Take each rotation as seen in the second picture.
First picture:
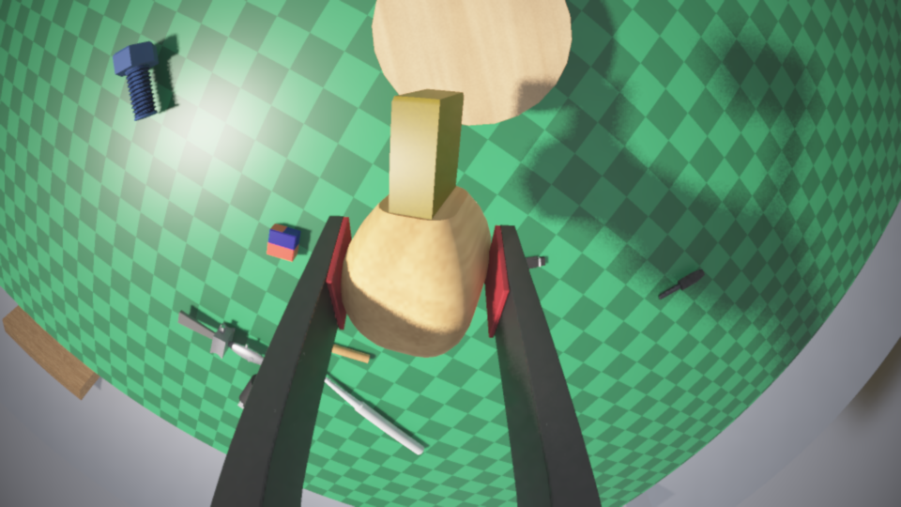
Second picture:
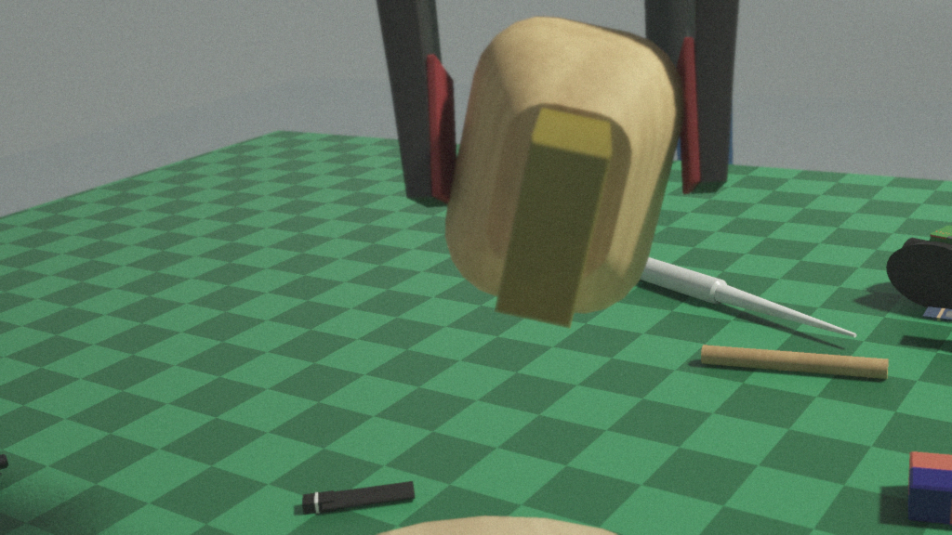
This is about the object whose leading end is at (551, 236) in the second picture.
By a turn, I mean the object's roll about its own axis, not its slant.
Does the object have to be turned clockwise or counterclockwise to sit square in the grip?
Counterclockwise

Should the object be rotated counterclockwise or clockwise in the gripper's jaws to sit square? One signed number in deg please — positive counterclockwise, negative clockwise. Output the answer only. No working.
16
